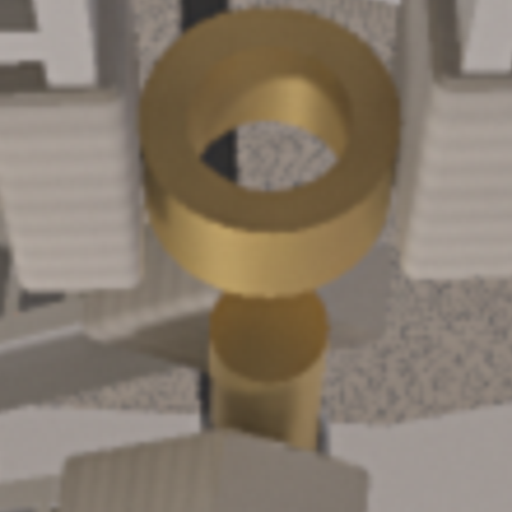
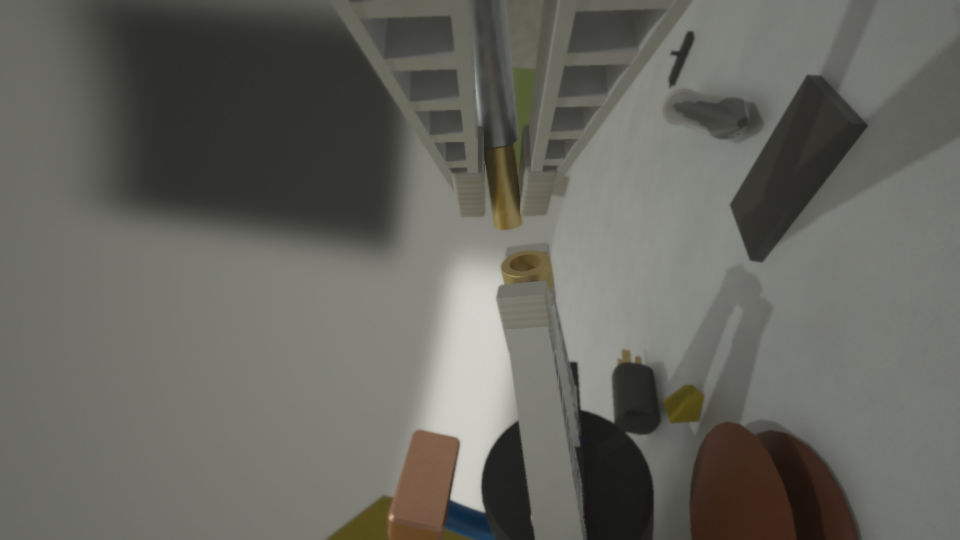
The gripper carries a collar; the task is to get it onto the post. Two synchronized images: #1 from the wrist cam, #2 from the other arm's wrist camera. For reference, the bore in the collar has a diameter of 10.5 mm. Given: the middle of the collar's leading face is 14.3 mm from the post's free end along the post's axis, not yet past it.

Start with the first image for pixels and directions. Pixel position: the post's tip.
(268, 326)

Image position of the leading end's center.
(267, 188)

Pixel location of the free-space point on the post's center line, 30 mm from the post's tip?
(275, 129)

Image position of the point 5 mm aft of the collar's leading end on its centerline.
(268, 148)

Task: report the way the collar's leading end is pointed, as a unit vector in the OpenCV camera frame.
[0.03, 0.36, 0.93]

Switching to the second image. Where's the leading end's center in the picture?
(525, 262)

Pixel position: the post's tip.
(508, 223)

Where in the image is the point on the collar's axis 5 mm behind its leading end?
(527, 275)

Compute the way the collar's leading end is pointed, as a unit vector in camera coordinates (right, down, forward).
[-0.21, -0.84, -0.50]

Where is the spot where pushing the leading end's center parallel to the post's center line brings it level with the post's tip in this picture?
(521, 222)

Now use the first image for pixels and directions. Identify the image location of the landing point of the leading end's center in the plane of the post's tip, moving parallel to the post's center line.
(264, 275)

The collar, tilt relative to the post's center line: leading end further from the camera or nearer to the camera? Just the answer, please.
nearer

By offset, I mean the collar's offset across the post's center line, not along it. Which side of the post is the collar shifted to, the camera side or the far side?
The far side, 4 mm.

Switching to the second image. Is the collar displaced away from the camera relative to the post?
No
